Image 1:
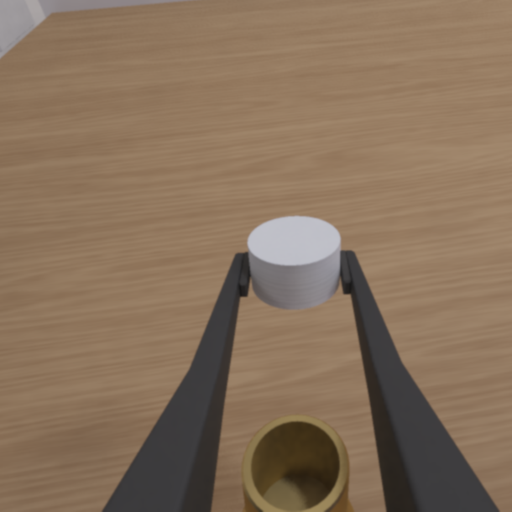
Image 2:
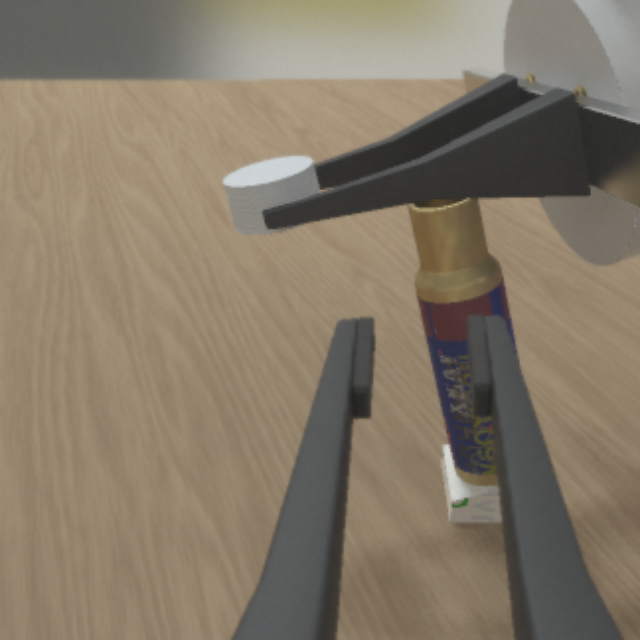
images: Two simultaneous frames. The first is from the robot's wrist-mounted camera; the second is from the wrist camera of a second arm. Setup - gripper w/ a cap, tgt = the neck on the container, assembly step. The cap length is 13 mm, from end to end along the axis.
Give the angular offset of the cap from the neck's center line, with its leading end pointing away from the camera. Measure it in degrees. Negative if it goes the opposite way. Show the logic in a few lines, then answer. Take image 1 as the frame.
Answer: If it were straight, the cap would be seen about 53° from end-on
It's seen about 53° from end-on
Its back end leans 53 - 53 = 0°
Final answer: 0
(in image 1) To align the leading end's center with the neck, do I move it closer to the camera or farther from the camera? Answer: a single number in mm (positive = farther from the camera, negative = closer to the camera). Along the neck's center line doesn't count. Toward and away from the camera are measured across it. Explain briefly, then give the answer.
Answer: Image 1: leading end at (295, 280), neck at (295, 462)
Image 2: leading end at (280, 218), neck at (442, 198)
Let g be the gap along the axis, d the offset away from image 1's camera, and s the offset to the right in image 1
s ≈ 1.1 mm
In image 1 it looks 41.0 mm out along the axis: 0.53 g + 0.85 d - 0.01 s = 41.0
In image 2 it looks 3.3 mm out along the axis: 0.96 g - 0.08 d + 0.28 s = 3.3
Solving: g = 6.8 mm, d = 44.0 mm
Final answer: -44.0
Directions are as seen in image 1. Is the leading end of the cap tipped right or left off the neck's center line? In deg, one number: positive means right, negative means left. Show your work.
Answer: Leading end at (295, 280)
10 mm back along its center line: (294, 249)
If it were straight, that would be at (295, 249)
The difference has a component of 0.6 px left
At about 3.85 px/mm, that's 0.6 / 3.85 = 0.2 mm
Its back end leans asin(0.2 / 10) = 1° that way, so its leading end points right
Final answer: 1
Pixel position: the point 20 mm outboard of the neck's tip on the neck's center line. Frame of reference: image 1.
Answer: (293, 383)
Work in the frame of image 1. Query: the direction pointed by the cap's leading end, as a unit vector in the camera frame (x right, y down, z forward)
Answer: [0.02, 0.91, 0.42]
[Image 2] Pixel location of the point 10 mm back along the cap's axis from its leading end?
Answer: (271, 182)
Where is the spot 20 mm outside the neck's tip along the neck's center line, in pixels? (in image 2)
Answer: (428, 129)
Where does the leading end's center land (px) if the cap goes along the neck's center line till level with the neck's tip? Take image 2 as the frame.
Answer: (286, 241)
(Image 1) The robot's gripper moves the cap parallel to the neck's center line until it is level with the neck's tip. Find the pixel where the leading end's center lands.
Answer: (296, 300)
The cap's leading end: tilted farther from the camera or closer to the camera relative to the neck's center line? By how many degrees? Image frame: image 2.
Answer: farther, 1 deg
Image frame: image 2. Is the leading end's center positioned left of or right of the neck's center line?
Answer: left
